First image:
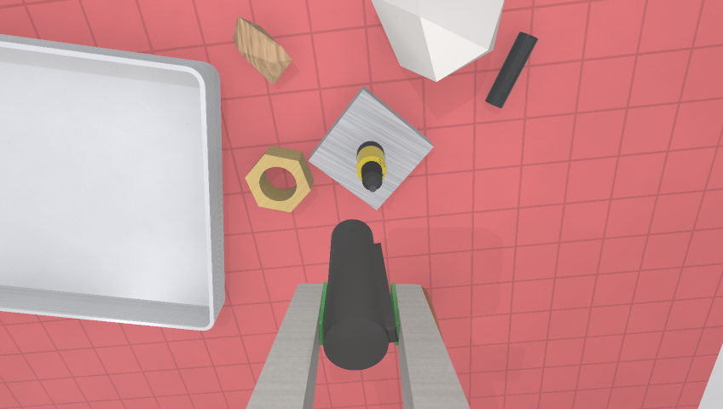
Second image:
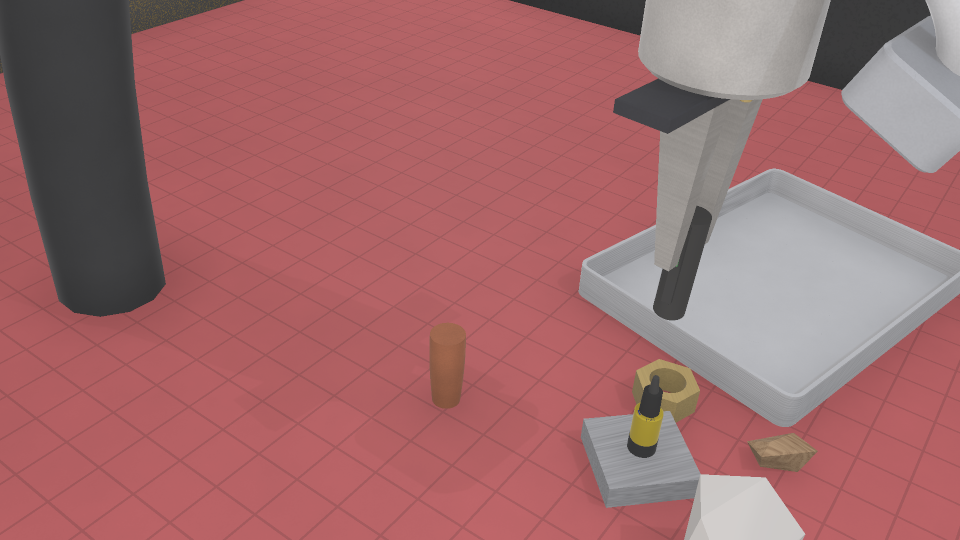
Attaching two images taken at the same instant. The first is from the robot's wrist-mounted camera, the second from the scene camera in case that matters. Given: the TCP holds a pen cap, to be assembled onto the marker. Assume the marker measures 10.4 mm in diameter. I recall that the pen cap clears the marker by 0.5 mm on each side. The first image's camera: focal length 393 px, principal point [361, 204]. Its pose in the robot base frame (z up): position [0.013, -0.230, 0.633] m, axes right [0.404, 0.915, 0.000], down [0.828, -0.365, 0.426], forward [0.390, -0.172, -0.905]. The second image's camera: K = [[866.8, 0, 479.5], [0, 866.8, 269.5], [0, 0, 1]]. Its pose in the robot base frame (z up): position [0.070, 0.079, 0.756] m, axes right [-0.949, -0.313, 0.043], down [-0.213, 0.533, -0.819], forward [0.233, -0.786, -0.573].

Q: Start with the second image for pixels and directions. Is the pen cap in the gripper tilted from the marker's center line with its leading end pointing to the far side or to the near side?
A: far side
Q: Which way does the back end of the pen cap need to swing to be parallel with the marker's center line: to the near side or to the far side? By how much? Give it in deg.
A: 3° to the far side
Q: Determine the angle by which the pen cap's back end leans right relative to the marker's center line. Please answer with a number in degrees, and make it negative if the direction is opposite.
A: 2
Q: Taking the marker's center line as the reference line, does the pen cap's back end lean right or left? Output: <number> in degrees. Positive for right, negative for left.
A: 2
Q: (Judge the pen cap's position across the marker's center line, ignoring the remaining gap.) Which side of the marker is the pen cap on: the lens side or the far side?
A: the far side
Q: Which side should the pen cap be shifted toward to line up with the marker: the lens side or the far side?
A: the lens side
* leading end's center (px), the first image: [352, 237]
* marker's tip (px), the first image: [372, 188]
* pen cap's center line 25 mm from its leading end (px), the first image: [353, 274]
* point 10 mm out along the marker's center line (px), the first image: [373, 198]
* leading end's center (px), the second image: [668, 310]
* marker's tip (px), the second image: [656, 377]
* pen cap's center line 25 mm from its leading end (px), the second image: [679, 269]
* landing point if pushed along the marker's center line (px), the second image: [657, 364]
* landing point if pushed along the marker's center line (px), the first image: [353, 198]
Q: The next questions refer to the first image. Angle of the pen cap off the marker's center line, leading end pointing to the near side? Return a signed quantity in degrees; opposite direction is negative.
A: -4
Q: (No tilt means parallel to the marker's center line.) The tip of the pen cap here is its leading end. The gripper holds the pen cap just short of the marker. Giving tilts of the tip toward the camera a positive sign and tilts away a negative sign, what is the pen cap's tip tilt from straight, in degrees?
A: -4°
